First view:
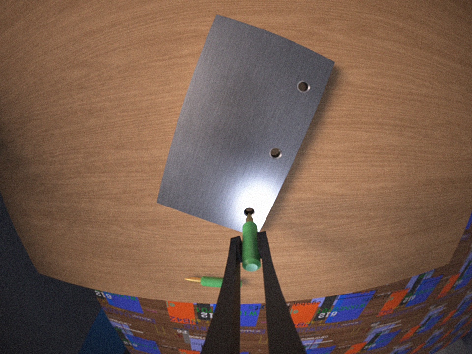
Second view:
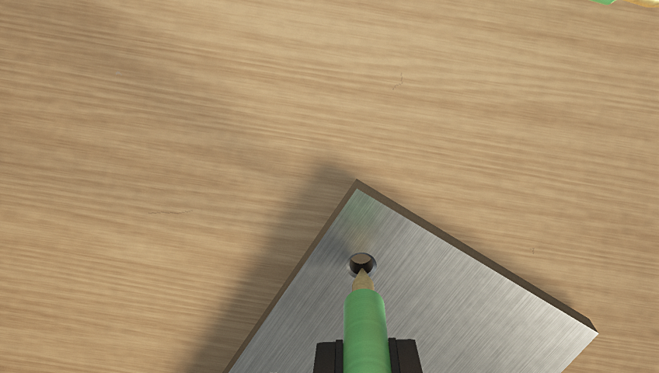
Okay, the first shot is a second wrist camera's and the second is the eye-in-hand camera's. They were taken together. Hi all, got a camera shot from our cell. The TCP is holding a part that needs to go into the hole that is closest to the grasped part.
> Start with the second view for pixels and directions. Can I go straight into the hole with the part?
Yes. It's lined up and straight, so guide it straight in.
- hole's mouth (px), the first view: (249, 212)
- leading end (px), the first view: (249, 213)
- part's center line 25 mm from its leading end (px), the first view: (250, 232)
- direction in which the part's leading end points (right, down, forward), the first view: [0.03, -0.36, 0.93]
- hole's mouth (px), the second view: (361, 266)
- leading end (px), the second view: (362, 269)
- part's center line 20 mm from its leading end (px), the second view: (364, 308)
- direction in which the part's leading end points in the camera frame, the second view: [0.03, -0.36, 0.93]
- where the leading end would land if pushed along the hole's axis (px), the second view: (362, 266)
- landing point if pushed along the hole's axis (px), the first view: (249, 212)
